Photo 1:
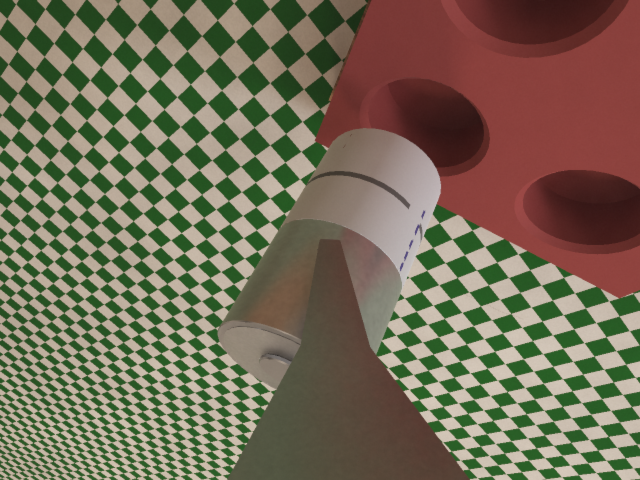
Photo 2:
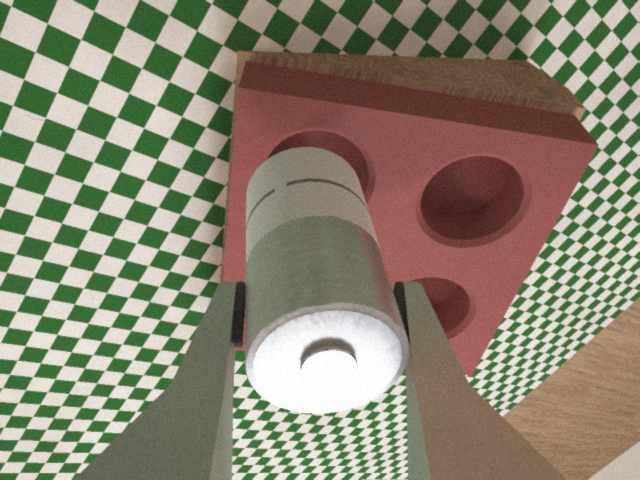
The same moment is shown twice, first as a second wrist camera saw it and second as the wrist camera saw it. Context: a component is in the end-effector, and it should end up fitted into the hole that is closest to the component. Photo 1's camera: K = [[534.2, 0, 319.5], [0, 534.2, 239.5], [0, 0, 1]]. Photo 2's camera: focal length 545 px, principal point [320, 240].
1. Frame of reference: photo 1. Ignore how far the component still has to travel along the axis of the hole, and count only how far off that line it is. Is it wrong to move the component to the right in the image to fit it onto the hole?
No
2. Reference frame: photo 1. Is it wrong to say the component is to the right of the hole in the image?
Yes
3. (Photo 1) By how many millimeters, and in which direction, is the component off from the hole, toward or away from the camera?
3.6 mm away from the camera
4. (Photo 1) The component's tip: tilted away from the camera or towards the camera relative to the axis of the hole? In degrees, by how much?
Away, 6°
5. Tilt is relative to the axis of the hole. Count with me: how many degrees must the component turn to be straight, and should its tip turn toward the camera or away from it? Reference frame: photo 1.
6 degrees, toward the camera.
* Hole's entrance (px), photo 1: [421, 131]
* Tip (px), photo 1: [382, 176]
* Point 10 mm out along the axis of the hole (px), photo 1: [410, 156]
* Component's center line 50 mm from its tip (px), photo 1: [306, 325]
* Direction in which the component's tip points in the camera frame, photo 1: [0.40, -0.73, 0.55]
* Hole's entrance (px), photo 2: [316, 181]
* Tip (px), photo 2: [304, 197]
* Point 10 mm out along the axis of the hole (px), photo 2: [316, 199]
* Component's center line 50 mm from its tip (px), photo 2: [322, 324]
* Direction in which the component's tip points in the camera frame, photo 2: [-0.10, -0.60, 0.79]
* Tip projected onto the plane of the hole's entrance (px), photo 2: [305, 166]
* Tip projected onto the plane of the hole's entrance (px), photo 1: [401, 132]
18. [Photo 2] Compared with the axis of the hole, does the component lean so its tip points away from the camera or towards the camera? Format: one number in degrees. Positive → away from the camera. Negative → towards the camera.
2
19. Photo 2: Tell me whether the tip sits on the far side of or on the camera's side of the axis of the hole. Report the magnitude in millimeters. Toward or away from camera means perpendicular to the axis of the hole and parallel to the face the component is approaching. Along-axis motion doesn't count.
Camera's side, 5.2 mm
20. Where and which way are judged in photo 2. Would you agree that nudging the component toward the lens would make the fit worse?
Yes
